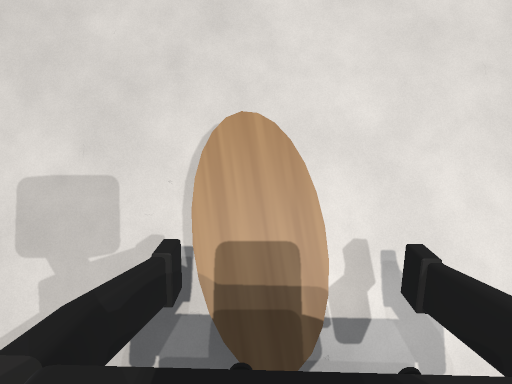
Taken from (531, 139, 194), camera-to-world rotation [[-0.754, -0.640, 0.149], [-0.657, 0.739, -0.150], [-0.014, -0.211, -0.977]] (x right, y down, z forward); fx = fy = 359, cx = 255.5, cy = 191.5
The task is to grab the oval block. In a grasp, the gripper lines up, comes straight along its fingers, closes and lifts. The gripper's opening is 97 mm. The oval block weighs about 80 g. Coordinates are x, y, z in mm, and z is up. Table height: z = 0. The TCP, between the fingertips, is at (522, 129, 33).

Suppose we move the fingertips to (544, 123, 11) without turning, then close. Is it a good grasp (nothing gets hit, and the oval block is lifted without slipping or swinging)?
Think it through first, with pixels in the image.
Open fingertips: (169, 226) and (359, 230)
Their height above the table: 11 mm
Way in: clear.
The fingers overlap it by 15 mm from their tips.
Width at the pads: 65 mm
Once gripped, the pads press on it head-on.
Weight: about 80 g
Center of mass: (259, 236)
The pads can hold that.
Answer: Yes

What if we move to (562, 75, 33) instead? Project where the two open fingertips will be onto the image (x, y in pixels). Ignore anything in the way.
(200, 122) and (403, 125)

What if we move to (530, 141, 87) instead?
(94, 273) and (429, 280)

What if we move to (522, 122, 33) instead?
(193, 250) and (413, 255)
